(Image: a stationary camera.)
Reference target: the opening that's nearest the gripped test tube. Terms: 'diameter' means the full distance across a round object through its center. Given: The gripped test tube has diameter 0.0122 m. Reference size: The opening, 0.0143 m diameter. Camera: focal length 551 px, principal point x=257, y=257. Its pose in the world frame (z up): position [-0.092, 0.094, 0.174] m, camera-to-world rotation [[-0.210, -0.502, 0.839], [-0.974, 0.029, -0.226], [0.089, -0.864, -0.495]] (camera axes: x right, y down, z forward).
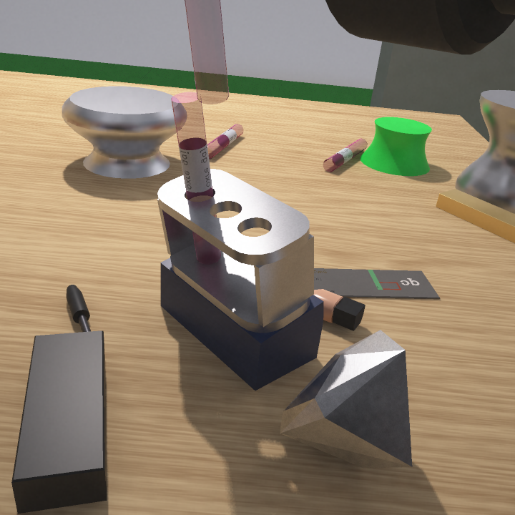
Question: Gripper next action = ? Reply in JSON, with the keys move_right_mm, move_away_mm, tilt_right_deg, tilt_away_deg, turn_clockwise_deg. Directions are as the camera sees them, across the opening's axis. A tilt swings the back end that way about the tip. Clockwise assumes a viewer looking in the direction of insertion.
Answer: {"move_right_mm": -0.1, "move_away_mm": 0.1, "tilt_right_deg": 0, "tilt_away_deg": 0, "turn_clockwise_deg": 0}
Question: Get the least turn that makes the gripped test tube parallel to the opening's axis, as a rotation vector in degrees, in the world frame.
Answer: [0, 0, 0]
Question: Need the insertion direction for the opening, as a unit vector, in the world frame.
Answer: [0.09, -0.17, -0.98]
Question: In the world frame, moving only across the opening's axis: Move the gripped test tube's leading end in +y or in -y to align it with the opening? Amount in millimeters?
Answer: 0 mm
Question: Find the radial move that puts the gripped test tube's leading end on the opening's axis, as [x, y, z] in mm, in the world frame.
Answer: [0.1, 0.1, 0.0]
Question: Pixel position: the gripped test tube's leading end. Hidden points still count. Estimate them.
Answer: x=213, y=98
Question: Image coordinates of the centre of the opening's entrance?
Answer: x=225, y=209
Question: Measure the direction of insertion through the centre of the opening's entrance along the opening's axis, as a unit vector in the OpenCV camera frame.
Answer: [0.06, 0.80, 0.60]
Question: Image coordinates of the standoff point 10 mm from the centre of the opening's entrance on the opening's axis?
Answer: x=223, y=189
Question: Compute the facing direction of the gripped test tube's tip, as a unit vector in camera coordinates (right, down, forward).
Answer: [0.06, 0.79, 0.60]
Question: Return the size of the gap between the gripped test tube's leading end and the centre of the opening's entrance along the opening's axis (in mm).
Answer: 50
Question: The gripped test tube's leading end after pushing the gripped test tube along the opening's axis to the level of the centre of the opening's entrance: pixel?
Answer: x=225, y=209
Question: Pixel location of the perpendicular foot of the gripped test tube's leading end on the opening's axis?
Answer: x=213, y=98
